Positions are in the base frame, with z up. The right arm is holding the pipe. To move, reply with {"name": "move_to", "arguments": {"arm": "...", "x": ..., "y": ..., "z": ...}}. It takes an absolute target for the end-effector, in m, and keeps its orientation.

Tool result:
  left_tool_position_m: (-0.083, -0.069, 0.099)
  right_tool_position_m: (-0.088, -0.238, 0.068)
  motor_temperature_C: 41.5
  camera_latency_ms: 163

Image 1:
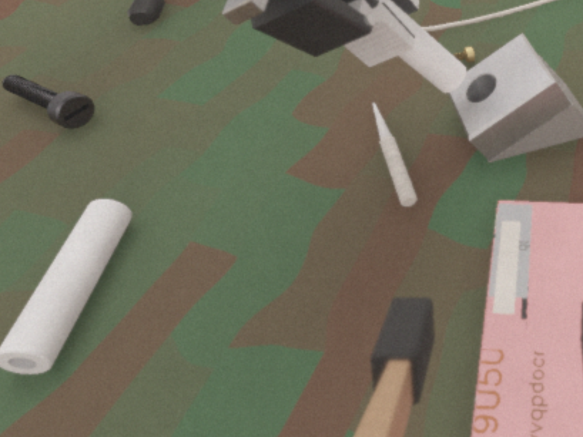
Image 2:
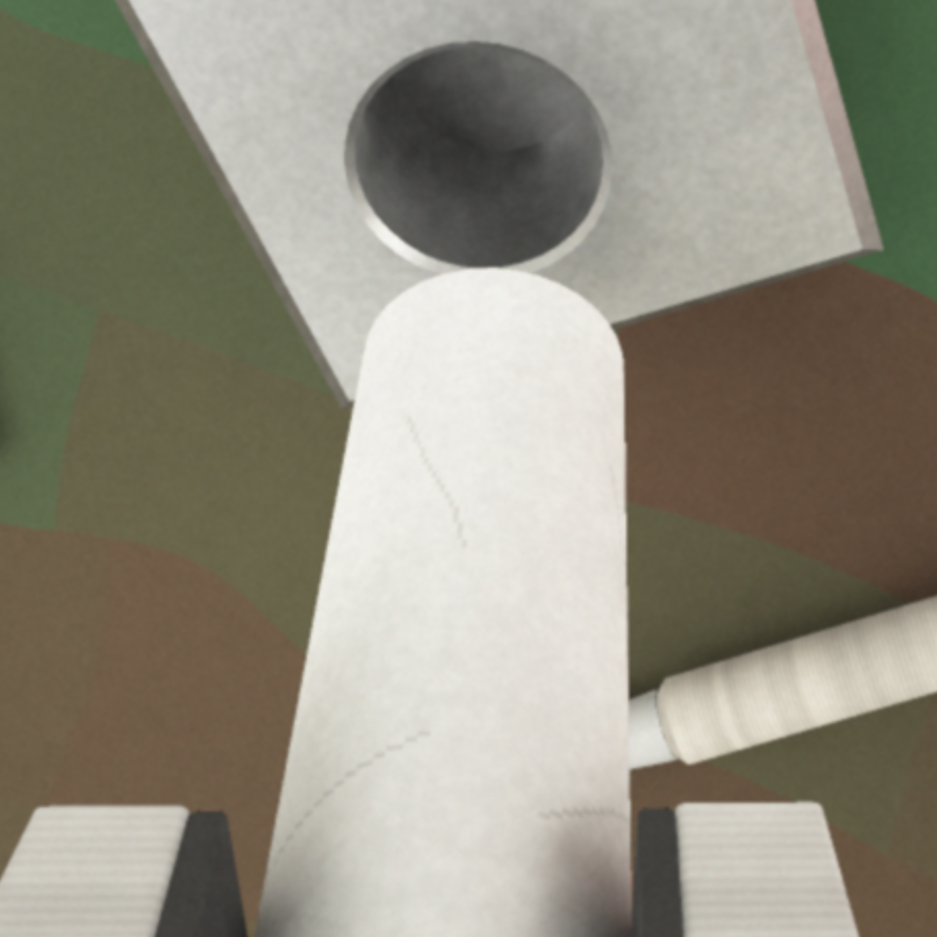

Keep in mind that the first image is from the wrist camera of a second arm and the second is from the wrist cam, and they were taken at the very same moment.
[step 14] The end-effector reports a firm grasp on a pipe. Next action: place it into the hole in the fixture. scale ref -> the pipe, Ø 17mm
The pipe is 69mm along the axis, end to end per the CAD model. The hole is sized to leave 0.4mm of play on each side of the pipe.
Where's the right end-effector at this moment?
(-0.088, -0.238, 0.068)
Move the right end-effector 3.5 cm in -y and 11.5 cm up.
{"name": "move_to", "arguments": {"arm": "right", "x": -0.088, "y": -0.273, "z": 0.183}}
